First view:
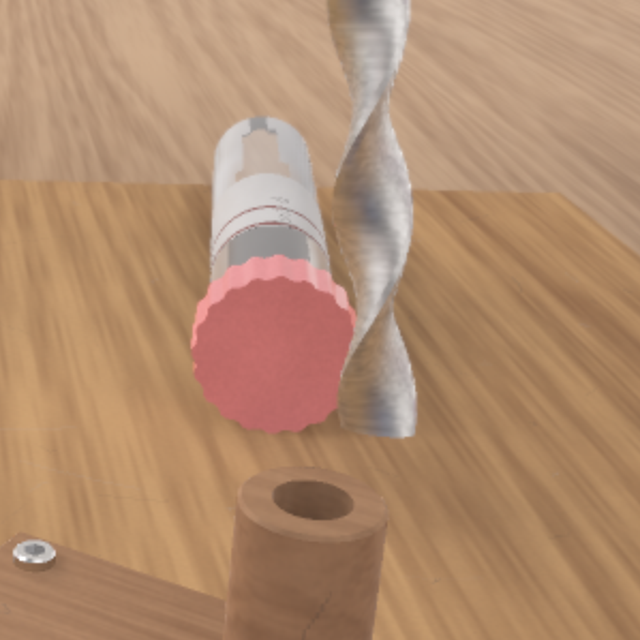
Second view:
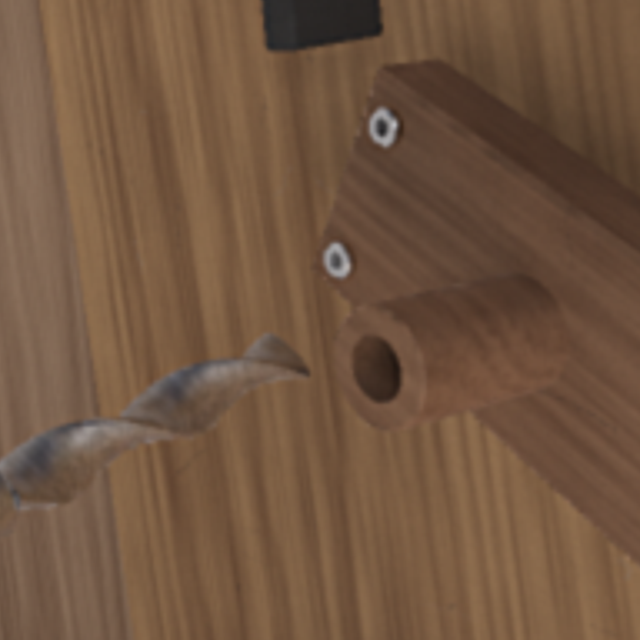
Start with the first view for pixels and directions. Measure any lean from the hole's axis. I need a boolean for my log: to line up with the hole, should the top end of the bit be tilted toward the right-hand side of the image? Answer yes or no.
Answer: yes
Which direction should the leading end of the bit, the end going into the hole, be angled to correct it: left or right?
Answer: left
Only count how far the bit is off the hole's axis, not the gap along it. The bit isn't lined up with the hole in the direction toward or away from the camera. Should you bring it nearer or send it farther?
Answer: Farther
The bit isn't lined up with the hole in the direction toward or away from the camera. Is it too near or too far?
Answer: Too near
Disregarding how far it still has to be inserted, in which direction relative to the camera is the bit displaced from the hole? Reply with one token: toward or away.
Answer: toward
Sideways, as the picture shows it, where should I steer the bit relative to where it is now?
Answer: Further left
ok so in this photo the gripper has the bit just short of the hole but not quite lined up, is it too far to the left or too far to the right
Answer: too far to the right
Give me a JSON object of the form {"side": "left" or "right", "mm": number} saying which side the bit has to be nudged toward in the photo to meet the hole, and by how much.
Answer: {"side": "left", "mm": 5.0}
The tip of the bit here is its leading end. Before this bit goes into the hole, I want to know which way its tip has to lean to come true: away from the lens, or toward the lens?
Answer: Away from the lens
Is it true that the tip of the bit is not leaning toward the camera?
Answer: No
